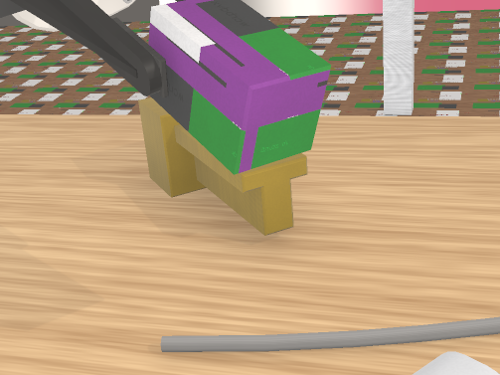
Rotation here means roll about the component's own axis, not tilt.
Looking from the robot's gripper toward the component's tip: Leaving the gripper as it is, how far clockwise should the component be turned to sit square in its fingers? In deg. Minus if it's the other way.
9
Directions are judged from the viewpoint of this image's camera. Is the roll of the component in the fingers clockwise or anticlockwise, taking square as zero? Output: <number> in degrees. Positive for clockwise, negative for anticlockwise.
9
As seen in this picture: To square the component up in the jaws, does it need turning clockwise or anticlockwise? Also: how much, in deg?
9° anticlockwise
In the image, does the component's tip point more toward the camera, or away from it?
toward
